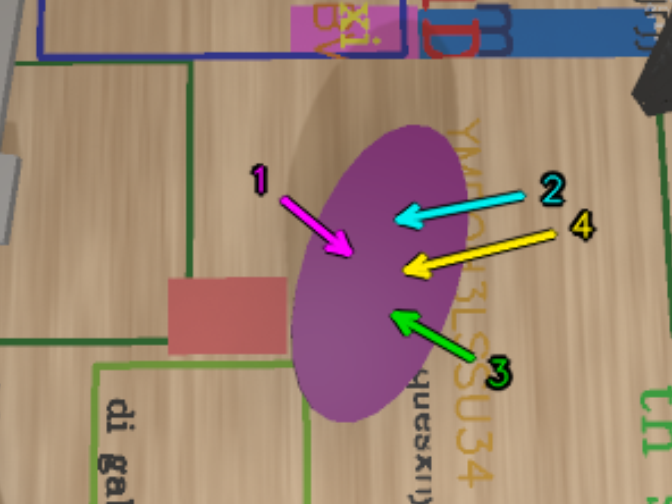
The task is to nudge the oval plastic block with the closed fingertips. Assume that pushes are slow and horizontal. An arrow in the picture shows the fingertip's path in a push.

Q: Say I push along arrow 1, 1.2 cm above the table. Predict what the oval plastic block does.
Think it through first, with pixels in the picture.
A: The push goes from (284, 200) to (347, 252).
In the picture, it goes mostly right.
The center of mass is at (377, 274).
The push's line passes through the center of mass.
Pushing right, through the center of mass, slides it with almost no turn.
Answer: It slides along with almost no turn.
